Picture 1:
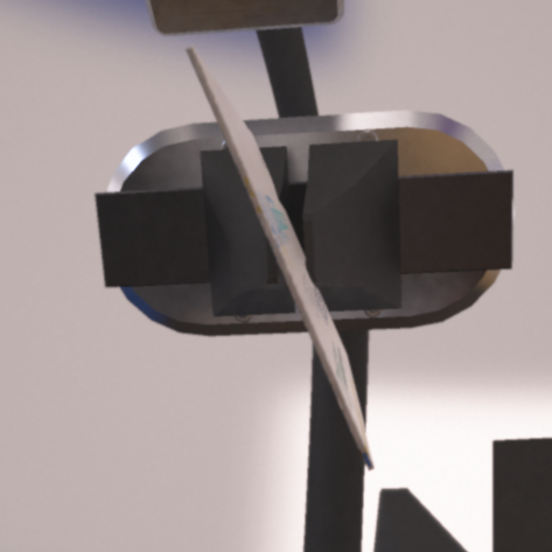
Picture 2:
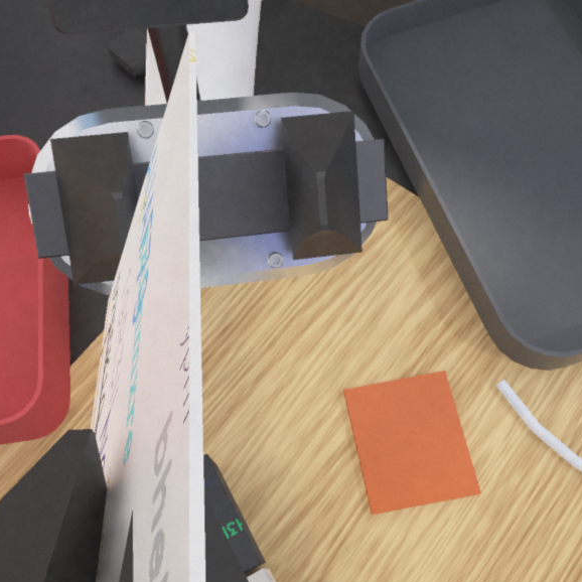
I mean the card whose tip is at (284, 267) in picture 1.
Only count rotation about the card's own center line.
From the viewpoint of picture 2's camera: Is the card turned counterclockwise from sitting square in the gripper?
No
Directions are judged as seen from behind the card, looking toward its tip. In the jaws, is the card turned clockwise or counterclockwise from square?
Clockwise
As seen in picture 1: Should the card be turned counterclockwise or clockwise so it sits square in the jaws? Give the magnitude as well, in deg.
Clockwise, 21°
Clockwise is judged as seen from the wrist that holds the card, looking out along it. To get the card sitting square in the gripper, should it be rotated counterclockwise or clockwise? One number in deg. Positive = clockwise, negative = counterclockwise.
-21
